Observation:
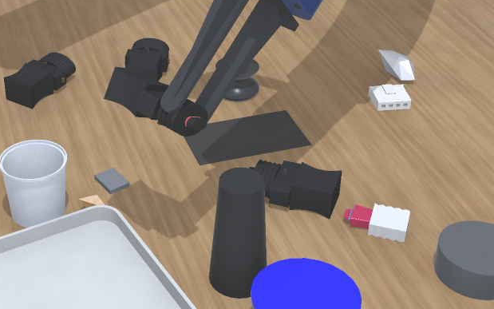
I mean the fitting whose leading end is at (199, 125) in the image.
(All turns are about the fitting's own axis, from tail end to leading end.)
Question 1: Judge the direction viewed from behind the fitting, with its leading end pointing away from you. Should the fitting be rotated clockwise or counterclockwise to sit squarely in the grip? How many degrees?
20.8° counterclockwise
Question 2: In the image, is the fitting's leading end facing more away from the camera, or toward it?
toward
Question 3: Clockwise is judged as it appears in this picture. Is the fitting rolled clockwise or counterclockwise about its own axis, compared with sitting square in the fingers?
counterclockwise
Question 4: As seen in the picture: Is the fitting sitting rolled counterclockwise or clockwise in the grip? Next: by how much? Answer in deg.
20.8° counterclockwise
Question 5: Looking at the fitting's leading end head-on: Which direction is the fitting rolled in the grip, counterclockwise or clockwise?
counterclockwise
